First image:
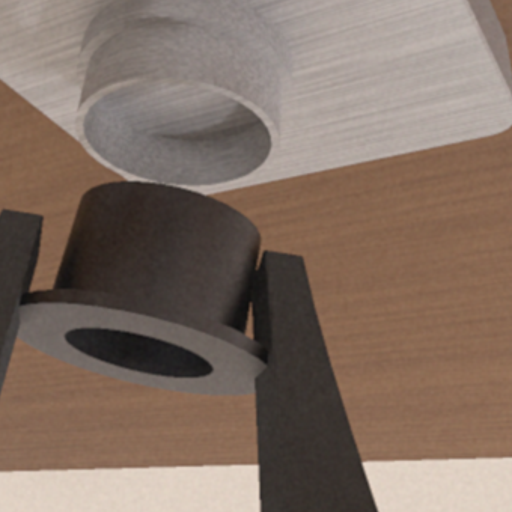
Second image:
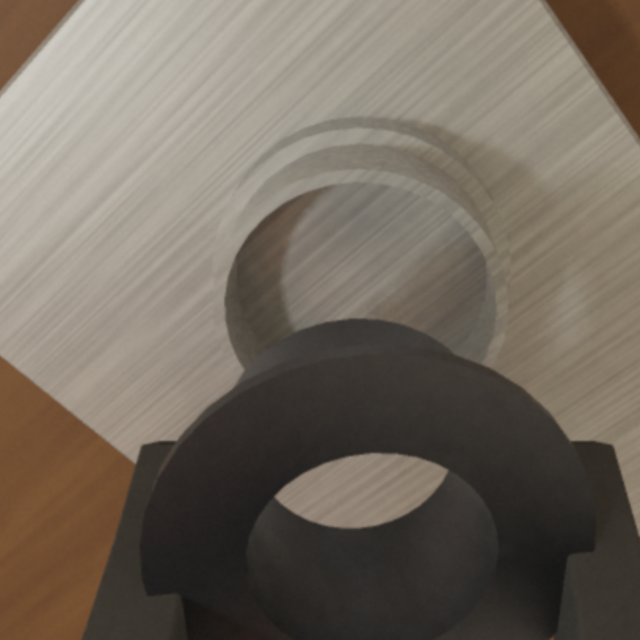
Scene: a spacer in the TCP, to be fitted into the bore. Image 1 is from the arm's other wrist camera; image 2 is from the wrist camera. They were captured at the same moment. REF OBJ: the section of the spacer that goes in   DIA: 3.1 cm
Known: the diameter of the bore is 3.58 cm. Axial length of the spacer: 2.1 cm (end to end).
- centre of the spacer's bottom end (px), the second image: [355, 444]
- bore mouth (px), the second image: [360, 317]
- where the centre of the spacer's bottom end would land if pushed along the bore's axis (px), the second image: [359, 359]
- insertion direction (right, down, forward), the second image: [0.00, -0.53, 0.85]

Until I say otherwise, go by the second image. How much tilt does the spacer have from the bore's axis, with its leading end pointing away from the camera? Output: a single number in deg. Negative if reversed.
4
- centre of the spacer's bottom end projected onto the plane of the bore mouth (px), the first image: [183, 122]
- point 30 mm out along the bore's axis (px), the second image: [355, 444]

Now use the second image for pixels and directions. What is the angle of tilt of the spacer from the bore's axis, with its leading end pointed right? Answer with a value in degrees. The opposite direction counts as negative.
-5

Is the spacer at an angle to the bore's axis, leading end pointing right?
no
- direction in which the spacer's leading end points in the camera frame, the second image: [-0.10, -0.47, 0.88]
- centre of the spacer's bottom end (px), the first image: [169, 225]

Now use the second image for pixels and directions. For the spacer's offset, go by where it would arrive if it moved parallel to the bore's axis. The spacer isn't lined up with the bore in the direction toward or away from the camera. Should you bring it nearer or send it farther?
Nearer

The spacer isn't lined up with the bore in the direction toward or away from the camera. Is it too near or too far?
Too far
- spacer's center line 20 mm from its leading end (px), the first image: [140, 344]
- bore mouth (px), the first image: [177, 139]

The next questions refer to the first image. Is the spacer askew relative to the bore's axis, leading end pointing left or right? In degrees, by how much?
right, 6 deg

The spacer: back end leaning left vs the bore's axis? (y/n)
yes
